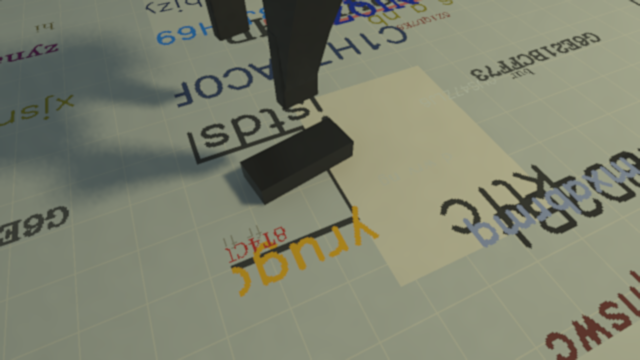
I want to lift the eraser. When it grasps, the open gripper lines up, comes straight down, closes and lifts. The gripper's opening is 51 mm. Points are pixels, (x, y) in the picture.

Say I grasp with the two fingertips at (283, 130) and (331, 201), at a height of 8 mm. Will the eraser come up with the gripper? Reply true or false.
true
